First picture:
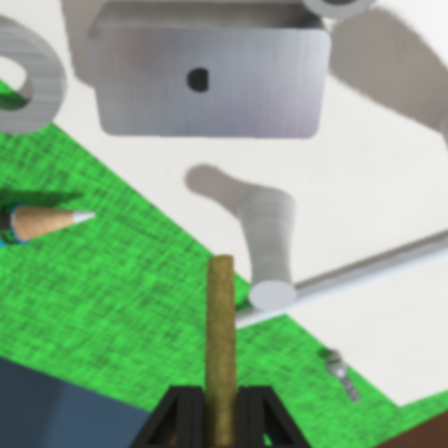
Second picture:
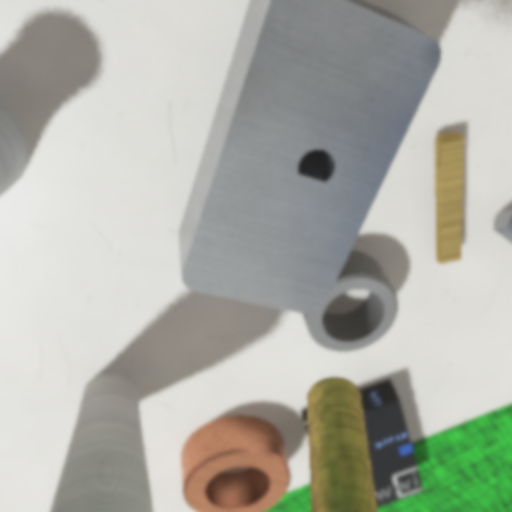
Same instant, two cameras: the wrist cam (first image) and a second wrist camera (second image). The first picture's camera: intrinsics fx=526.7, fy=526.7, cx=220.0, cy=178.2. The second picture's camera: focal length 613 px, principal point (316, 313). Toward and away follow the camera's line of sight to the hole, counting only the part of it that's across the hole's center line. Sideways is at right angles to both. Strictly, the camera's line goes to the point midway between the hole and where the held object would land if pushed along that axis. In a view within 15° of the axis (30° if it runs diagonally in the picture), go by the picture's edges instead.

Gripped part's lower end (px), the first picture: (224, 262)
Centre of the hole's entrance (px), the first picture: (199, 80)
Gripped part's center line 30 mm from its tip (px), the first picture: (224, 398)
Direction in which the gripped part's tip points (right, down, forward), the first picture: [0.00, -0.75, 0.66]
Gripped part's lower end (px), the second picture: (333, 396)
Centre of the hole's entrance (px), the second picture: (316, 167)
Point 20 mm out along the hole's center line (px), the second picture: (337, 206)
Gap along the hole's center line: 68.7 mm
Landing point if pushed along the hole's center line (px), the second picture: (263, 191)
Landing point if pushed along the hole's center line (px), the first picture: (228, 107)

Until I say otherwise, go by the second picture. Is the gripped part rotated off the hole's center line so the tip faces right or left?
Right

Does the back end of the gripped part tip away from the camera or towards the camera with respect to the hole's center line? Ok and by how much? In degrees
Towards, 6 degrees

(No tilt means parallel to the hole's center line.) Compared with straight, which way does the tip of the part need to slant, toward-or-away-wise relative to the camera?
Toward the camera

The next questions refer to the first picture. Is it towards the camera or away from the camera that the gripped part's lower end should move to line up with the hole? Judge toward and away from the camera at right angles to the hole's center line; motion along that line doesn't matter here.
Towards

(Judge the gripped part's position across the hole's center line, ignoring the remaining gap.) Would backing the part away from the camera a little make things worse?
Yes
